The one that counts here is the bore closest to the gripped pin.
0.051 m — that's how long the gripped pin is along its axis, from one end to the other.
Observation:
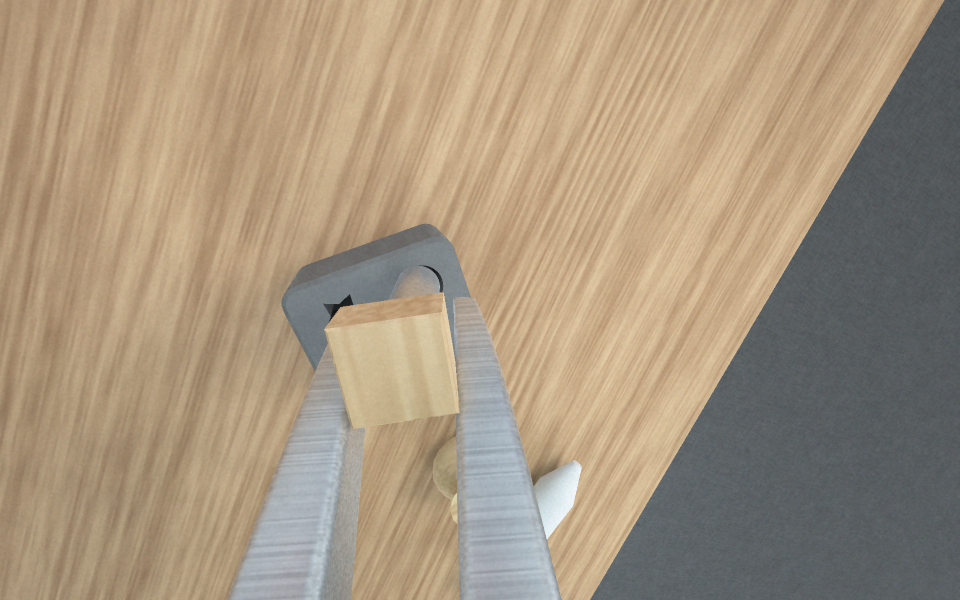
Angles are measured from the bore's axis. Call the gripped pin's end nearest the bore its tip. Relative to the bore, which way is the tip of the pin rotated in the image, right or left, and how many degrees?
Right, 10 degrees
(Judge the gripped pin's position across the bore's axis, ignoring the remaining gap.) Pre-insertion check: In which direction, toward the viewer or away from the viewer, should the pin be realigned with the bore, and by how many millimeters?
Away from the viewer, 2 mm
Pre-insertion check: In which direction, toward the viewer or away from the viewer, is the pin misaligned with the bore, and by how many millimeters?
Toward the viewer, 2 mm
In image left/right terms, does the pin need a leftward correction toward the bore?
No
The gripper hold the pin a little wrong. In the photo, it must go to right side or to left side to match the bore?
Right side
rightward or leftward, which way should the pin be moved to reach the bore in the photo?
rightward
